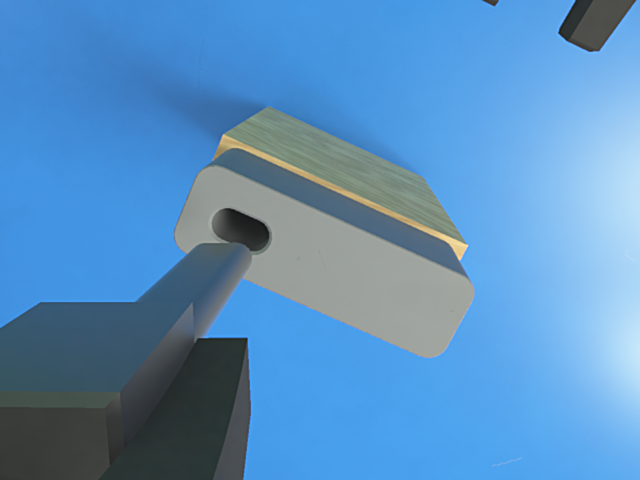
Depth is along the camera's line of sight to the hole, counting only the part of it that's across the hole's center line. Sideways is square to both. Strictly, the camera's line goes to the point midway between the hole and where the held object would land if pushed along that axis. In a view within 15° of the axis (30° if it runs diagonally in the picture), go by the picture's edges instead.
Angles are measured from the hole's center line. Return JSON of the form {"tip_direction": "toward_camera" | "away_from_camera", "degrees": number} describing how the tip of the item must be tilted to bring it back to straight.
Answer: {"tip_direction": "toward_camera", "degrees": 2}
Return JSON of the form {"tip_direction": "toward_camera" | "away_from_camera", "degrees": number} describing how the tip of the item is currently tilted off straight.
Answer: {"tip_direction": "away_from_camera", "degrees": 2}
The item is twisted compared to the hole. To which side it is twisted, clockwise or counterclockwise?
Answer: Counterclockwise
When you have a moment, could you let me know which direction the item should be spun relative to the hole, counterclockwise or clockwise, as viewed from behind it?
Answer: Clockwise
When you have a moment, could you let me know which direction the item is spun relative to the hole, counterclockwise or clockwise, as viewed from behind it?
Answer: Counterclockwise
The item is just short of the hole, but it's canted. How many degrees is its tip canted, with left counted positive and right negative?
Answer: -2°
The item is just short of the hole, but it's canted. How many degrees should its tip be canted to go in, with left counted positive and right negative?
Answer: +2°
